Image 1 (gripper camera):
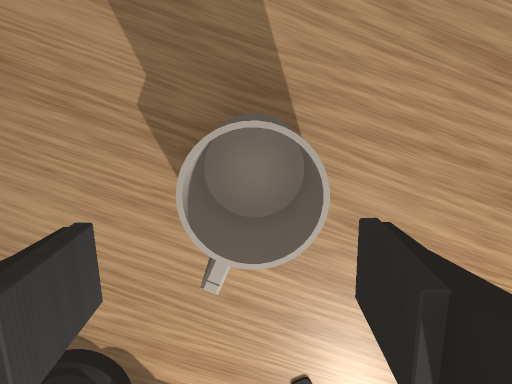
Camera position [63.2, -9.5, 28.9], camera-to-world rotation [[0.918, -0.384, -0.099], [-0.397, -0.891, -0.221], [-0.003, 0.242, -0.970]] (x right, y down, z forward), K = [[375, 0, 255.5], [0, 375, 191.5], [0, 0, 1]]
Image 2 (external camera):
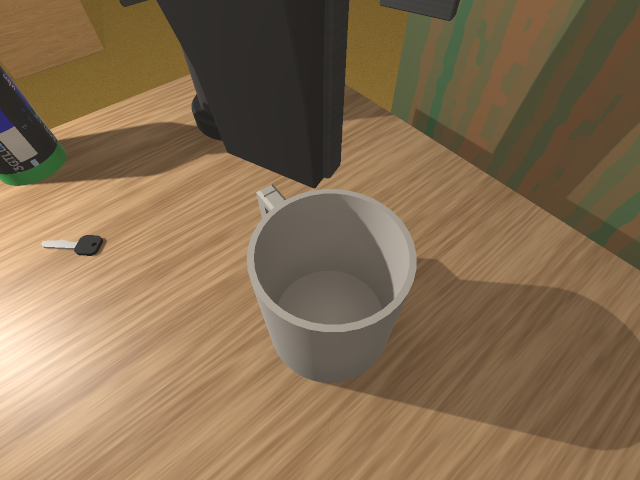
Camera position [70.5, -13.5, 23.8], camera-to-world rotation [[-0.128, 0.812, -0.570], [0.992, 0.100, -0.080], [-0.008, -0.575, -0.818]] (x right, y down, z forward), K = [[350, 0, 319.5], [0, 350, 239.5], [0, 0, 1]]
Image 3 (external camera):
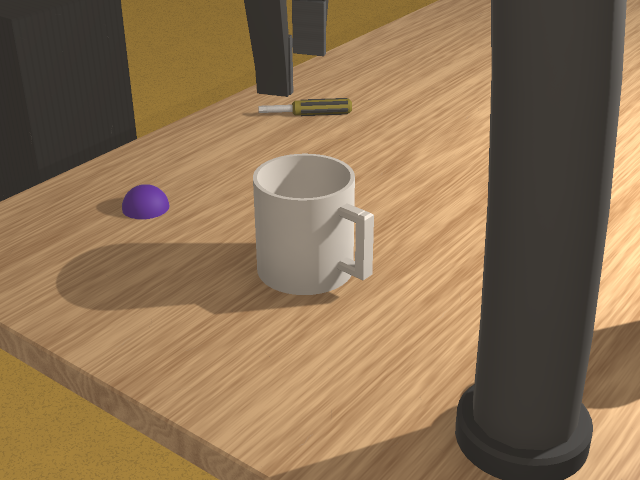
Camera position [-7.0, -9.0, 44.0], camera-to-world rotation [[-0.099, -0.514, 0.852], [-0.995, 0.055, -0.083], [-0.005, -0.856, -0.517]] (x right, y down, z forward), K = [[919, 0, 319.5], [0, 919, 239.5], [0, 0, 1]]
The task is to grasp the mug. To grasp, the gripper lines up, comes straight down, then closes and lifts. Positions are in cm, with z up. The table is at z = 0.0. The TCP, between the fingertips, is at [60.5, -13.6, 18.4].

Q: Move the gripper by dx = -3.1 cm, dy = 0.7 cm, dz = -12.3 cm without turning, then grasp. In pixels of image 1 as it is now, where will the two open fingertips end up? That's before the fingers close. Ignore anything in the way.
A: [129, 188] and [254, 186]

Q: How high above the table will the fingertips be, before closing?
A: 6.0 cm

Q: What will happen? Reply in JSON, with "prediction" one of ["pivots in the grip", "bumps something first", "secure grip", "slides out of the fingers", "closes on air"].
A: {"prediction": "secure grip"}
